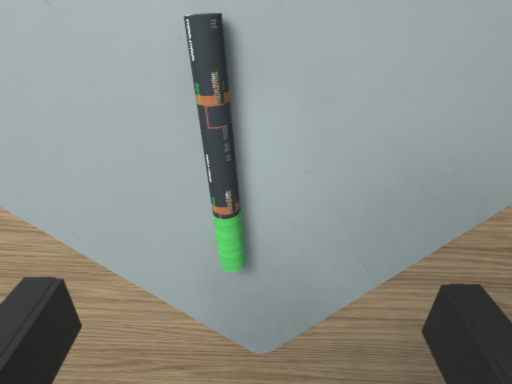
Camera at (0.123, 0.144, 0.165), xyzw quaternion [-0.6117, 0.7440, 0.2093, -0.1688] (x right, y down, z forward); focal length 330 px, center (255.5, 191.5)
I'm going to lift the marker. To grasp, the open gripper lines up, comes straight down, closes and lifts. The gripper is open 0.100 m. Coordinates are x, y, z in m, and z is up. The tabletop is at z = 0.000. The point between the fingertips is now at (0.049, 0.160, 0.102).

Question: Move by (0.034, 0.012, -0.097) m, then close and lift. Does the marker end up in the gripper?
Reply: Yes.

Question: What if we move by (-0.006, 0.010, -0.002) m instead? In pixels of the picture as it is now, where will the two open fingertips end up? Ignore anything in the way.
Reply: (56, 316) and (390, 322)
